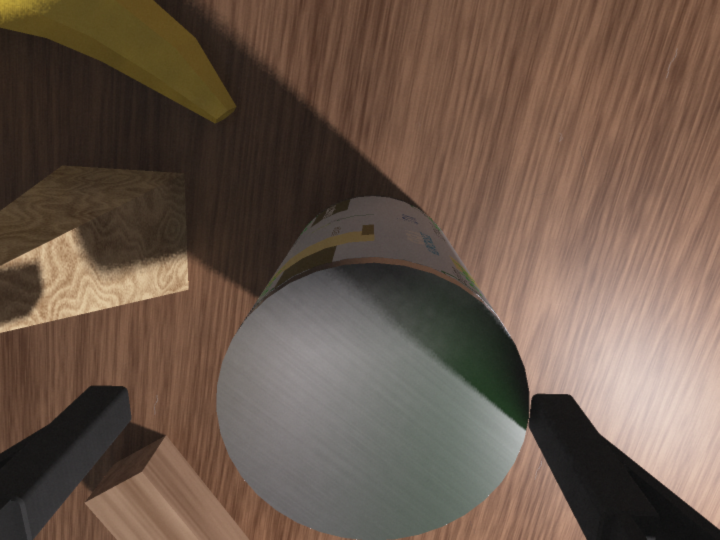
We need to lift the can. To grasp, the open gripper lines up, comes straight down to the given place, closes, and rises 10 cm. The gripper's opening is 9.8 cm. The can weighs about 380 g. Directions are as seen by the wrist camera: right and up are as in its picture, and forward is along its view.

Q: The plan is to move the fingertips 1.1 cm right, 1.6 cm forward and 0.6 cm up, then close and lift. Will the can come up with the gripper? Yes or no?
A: Yes

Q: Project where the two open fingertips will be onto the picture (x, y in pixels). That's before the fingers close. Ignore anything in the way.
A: (195, 366) and (548, 372)

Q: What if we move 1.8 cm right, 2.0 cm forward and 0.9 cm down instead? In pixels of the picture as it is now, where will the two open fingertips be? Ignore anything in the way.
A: (226, 417) and (570, 423)

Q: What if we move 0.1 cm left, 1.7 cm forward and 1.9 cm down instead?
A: (153, 454) and (505, 461)

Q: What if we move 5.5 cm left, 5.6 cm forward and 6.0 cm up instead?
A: (48, 194) and (320, 197)

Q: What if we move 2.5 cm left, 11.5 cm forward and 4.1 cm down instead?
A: (187, 427) and (393, 431)

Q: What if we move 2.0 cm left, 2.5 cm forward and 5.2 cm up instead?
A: (102, 204) and (432, 208)

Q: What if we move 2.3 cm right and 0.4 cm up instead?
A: (221, 386) and (621, 394)

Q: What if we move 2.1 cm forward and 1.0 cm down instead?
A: (163, 419) and (504, 426)
